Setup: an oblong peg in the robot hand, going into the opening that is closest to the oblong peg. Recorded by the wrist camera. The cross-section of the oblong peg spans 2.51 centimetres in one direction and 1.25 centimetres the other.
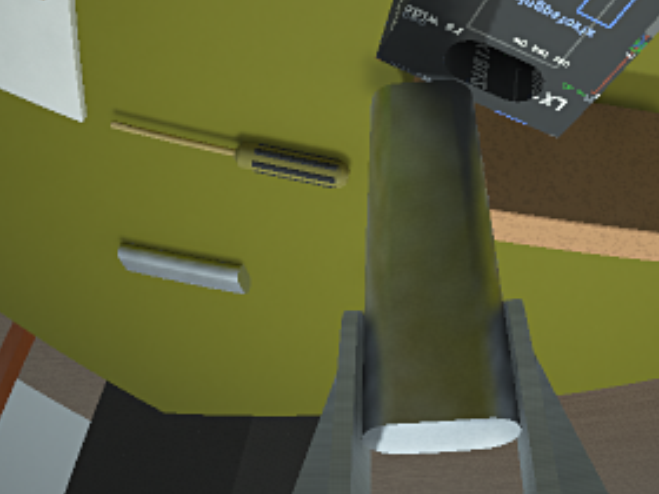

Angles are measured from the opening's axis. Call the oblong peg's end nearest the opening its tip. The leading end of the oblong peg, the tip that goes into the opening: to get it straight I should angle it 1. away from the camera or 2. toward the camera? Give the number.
2
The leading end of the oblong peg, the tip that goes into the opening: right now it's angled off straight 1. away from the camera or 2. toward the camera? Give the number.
1
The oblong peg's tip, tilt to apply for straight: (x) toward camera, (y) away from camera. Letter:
x
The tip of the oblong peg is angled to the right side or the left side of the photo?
It is angled to the left side.
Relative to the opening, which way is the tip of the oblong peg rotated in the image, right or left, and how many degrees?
Left, 10 degrees
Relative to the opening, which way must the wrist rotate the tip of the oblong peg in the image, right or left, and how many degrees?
Right, 10 degrees
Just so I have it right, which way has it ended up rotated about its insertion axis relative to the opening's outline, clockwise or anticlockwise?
Anticlockwise
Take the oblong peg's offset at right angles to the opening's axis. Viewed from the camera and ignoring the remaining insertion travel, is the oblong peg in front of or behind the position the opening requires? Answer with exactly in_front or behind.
behind
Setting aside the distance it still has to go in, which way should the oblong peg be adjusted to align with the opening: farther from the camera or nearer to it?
Nearer
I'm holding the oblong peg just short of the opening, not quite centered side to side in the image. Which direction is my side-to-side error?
Leftward.
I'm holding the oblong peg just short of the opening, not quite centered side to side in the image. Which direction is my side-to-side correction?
Rightward.
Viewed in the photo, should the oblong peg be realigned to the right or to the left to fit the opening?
Right
